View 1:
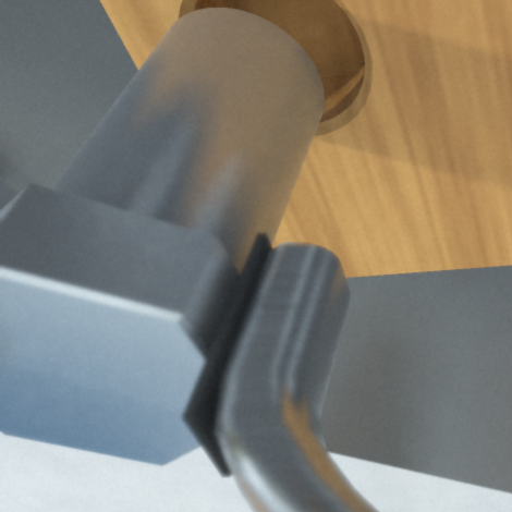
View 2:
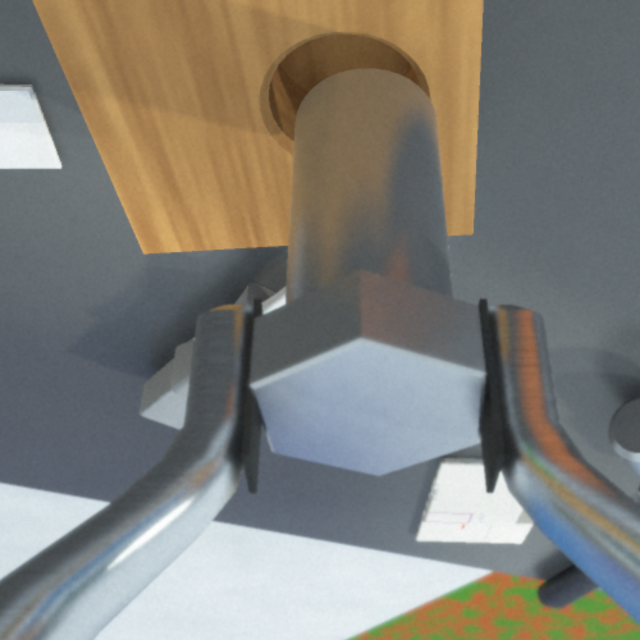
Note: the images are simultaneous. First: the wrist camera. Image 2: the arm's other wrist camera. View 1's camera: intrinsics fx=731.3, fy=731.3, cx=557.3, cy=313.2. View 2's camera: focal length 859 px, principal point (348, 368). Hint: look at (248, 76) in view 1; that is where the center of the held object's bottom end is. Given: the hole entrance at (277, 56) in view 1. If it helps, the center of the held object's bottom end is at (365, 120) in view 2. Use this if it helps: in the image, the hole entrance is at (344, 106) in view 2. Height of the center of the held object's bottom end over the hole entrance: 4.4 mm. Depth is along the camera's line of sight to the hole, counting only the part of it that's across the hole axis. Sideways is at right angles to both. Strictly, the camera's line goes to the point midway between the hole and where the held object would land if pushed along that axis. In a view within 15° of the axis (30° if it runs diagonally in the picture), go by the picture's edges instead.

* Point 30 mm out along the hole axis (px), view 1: (213, 176)
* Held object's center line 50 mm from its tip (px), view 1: (106, 339)
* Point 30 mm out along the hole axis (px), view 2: (343, 245)
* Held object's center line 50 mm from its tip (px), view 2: (370, 380)
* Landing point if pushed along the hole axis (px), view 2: (365, 102)
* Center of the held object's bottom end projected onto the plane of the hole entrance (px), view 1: (256, 61)
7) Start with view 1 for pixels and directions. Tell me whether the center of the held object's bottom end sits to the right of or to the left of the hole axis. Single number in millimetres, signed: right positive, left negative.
-2.1
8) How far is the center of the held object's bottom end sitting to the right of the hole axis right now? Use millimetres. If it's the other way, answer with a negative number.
-2.1
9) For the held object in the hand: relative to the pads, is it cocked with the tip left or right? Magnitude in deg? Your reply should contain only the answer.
0 degrees
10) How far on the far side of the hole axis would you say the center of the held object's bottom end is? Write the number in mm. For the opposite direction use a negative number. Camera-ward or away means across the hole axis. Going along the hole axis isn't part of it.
+2.8
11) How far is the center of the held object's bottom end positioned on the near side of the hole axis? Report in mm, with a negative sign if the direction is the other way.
-2.8
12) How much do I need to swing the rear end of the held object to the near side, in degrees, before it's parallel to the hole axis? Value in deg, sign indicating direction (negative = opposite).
+1
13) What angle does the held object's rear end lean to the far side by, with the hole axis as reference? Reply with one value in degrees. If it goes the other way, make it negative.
+1
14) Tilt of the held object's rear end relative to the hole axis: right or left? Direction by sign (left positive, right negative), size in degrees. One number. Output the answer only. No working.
-1
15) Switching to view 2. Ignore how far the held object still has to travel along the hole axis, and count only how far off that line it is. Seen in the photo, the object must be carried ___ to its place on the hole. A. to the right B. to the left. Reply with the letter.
B
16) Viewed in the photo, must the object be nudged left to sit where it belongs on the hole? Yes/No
Yes
